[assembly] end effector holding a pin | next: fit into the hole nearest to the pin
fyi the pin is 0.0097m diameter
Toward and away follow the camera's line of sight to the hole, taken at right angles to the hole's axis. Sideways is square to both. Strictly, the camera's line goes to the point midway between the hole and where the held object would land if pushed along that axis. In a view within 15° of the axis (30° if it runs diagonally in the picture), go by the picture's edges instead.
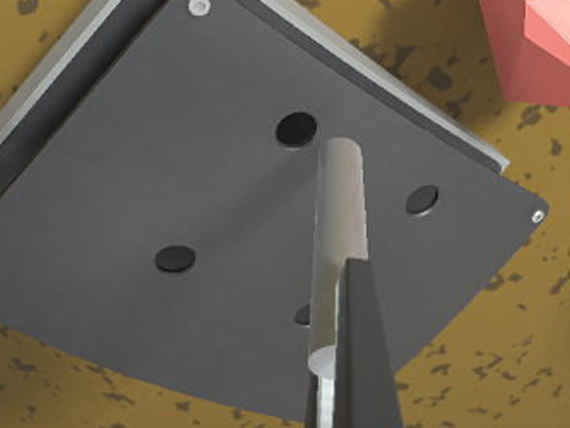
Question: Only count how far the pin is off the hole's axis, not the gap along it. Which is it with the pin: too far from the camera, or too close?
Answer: Too far from the camera, 4.3 mm.
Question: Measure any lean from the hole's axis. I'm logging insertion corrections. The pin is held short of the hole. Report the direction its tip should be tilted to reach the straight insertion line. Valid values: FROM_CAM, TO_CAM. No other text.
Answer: TO_CAM
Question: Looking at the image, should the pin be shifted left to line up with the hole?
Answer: Yes
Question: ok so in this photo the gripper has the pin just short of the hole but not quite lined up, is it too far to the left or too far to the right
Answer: too far to the right
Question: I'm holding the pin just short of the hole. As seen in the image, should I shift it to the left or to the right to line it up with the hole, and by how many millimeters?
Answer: To the left, 5.1 mm
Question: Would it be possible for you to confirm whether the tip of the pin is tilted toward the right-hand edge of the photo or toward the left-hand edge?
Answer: It is tilted toward the right-hand edge.
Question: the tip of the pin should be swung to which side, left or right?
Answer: left
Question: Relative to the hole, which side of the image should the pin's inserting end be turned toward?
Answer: Left
